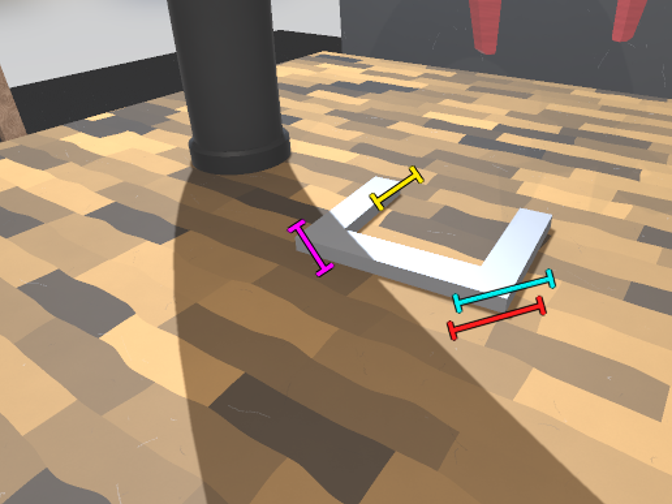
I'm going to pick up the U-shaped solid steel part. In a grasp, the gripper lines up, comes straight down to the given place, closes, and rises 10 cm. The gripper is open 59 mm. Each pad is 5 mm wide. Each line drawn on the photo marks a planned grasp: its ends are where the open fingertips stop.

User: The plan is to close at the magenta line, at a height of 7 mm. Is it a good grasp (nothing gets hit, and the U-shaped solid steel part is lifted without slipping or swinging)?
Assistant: No
